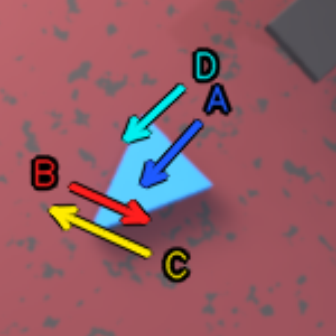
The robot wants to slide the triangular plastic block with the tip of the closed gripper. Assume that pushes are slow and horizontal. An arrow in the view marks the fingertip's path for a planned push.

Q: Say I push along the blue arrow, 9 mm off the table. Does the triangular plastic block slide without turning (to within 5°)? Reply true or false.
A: true
